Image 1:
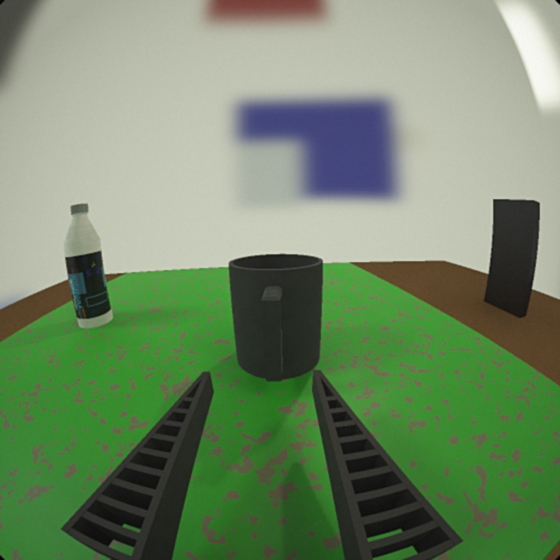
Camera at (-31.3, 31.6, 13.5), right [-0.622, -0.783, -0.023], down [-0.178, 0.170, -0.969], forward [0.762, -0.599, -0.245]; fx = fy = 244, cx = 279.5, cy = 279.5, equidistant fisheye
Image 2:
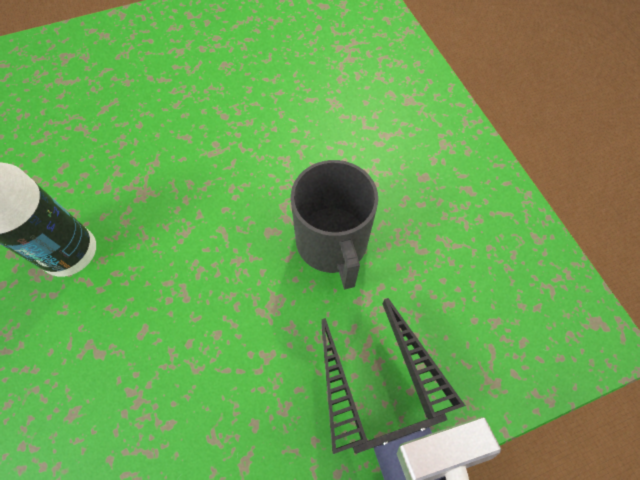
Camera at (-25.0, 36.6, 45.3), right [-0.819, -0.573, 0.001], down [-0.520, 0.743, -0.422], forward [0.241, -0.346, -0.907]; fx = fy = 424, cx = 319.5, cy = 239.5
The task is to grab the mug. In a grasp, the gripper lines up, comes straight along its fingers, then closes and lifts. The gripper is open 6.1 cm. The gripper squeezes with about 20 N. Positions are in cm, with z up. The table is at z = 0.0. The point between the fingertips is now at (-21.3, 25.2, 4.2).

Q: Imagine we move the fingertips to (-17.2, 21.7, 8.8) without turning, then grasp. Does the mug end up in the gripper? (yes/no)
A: yes
